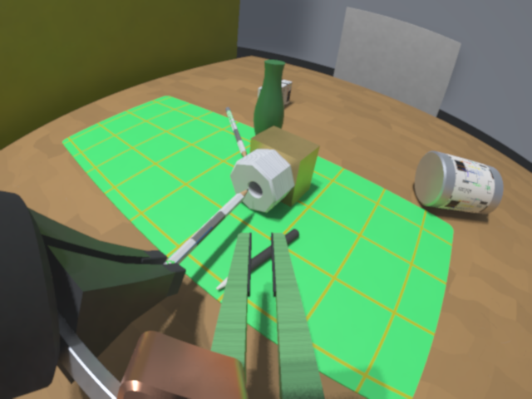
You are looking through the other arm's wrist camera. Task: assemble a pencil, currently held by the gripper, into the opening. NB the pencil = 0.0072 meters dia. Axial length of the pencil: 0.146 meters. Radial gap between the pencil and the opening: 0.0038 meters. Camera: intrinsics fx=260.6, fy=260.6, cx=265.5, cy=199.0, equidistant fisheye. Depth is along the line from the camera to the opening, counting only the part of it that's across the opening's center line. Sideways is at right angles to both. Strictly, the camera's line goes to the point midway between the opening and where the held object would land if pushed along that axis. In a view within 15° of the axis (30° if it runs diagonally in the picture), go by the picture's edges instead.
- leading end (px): (248, 189)
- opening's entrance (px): (254, 189)
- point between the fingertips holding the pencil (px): (167, 271)
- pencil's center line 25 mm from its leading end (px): (230, 206)
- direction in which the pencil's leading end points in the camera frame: [0.49, -0.54, 0.68]
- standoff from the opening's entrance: 5.0 mm
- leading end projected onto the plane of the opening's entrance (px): (252, 186)
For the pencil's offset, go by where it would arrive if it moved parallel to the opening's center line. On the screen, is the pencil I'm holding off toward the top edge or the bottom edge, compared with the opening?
top
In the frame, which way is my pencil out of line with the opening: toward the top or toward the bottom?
top
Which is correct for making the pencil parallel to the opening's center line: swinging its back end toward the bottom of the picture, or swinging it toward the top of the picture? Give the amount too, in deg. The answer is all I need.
5 degrees up
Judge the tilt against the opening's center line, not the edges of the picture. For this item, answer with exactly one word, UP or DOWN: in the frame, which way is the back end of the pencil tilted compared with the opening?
DOWN
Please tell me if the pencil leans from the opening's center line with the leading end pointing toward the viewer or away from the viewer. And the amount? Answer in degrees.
5 degrees away
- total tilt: 7 degrees
